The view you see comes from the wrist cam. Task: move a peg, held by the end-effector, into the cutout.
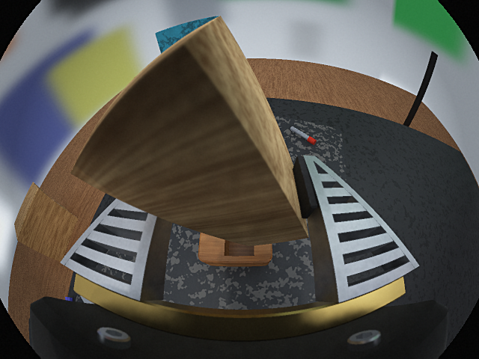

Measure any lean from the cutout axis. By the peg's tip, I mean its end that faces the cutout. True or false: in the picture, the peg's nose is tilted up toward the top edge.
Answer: True
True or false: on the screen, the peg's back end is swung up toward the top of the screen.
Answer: False
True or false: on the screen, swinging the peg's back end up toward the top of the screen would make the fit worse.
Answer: False
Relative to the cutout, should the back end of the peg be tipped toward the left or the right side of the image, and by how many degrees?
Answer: Toward the right side, 21 degrees
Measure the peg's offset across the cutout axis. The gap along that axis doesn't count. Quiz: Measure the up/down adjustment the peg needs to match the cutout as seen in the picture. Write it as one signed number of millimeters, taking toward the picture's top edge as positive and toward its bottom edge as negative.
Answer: +10 mm
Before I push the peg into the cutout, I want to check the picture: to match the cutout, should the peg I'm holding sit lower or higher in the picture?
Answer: higher
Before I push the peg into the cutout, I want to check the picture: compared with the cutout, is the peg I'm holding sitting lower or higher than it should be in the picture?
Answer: lower
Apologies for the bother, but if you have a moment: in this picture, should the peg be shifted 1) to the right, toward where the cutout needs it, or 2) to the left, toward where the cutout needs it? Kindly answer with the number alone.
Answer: 2
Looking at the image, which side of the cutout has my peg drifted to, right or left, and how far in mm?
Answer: Right, 27 mm
